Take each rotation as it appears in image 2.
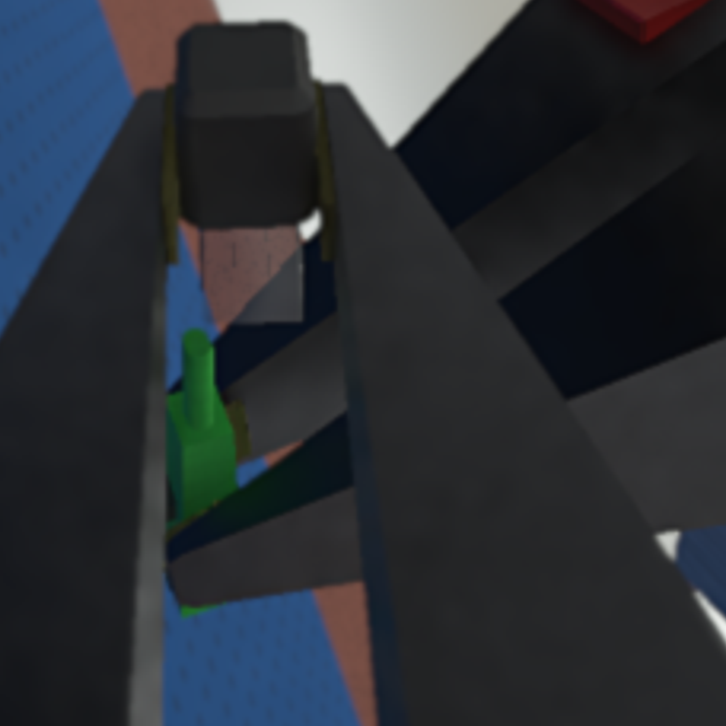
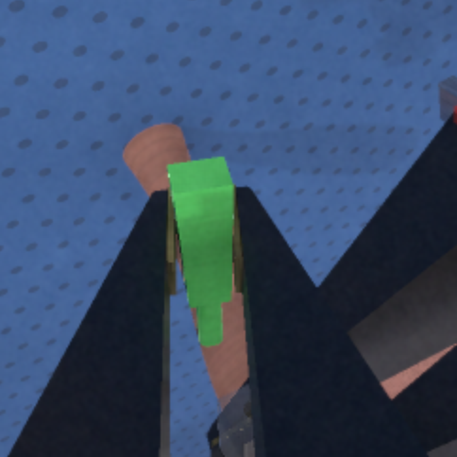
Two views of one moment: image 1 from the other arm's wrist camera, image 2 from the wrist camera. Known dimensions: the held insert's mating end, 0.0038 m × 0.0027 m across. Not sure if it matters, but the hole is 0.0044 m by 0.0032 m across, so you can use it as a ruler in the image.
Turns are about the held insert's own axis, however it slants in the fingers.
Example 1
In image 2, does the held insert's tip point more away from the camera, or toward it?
Away
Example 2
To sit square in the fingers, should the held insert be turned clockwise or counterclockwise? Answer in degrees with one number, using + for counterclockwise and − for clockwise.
-8
